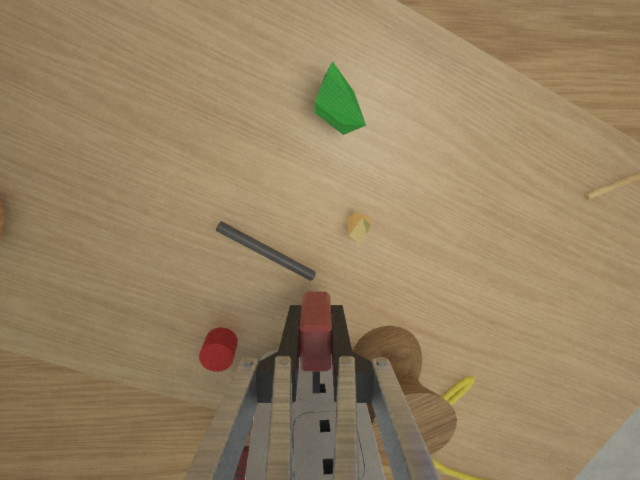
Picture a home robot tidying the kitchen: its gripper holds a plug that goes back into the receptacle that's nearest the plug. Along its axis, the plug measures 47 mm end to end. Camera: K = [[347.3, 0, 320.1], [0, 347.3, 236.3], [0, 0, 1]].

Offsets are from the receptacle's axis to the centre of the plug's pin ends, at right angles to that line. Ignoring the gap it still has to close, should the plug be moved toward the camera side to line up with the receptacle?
No
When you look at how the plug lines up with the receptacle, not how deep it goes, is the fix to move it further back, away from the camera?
Yes
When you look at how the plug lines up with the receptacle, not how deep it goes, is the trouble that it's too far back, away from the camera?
No
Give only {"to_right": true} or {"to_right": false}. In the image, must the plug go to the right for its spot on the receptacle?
{"to_right": true}
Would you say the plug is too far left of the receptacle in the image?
Yes
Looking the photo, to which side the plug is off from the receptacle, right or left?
Left
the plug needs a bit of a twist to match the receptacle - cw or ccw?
ccw
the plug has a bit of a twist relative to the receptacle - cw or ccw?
cw
